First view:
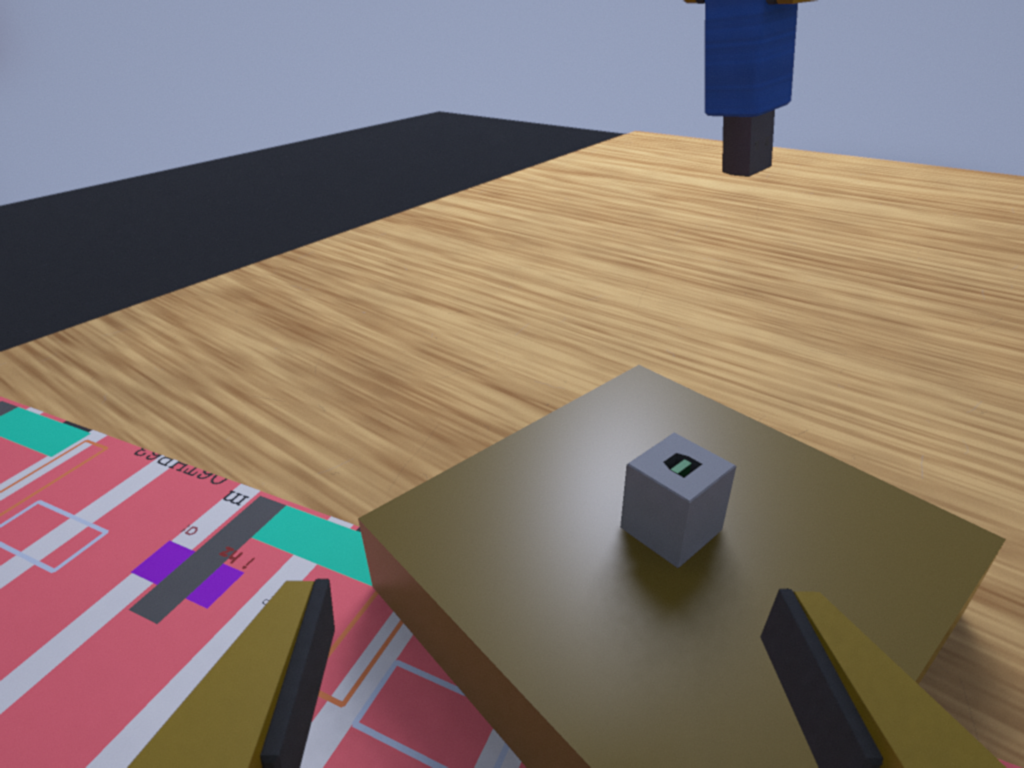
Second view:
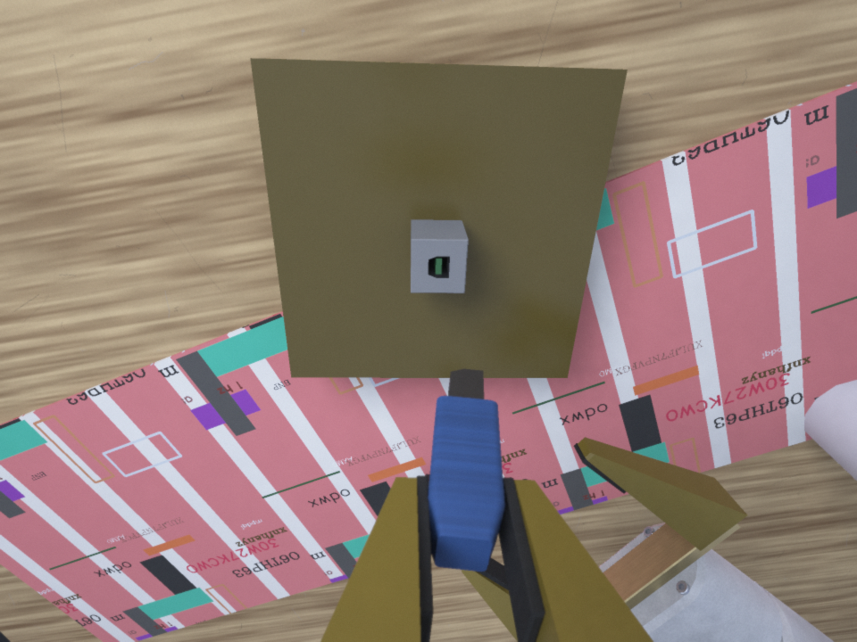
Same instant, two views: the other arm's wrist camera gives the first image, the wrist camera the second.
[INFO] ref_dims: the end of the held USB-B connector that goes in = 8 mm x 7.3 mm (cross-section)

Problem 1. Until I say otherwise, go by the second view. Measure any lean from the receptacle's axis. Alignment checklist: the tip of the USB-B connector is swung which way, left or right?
right

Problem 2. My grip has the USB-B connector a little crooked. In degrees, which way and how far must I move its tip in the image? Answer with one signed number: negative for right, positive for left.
7°

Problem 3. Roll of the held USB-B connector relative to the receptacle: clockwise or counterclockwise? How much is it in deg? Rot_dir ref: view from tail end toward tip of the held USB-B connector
Clockwise, 2 degrees

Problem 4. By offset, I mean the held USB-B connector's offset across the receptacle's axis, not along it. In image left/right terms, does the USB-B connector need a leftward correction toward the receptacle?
Yes

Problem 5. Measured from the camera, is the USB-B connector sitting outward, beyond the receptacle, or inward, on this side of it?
Inward

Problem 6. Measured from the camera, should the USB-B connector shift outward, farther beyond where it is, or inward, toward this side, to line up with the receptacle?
Outward

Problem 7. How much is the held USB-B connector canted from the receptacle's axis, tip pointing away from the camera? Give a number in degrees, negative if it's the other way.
-4

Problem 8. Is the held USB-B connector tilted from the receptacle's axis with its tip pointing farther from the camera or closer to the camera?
Closer
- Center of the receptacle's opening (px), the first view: (681,464)
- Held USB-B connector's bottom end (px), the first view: (744,170)
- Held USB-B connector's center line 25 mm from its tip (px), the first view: (749,36)
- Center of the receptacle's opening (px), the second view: (438,267)
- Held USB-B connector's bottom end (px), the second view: (465,381)
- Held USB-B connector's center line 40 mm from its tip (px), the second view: (462,542)
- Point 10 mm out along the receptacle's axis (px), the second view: (440,277)
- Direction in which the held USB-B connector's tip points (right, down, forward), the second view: [0.07, -0.54, 0.84]
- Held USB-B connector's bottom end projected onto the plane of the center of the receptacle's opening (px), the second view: (443,259)
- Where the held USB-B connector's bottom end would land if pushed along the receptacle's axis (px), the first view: (693,461)
